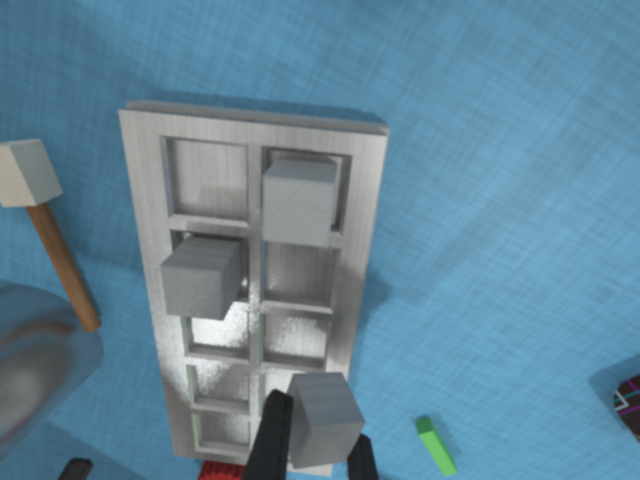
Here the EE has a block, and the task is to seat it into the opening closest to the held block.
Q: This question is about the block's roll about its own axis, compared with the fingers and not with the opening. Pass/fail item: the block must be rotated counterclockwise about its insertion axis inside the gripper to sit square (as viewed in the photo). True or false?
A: False
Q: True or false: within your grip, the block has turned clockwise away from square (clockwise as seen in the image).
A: False
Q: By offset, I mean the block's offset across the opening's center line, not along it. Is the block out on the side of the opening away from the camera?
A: Yes
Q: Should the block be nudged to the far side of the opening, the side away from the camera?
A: No
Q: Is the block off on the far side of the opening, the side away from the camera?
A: Yes
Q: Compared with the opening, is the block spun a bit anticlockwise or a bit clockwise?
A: clockwise
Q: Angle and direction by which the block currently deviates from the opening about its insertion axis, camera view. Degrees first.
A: 13° clockwise
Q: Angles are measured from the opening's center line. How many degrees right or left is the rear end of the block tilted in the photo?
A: 23° right.
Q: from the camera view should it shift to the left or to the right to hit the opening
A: to the left
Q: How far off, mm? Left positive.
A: -8 mm
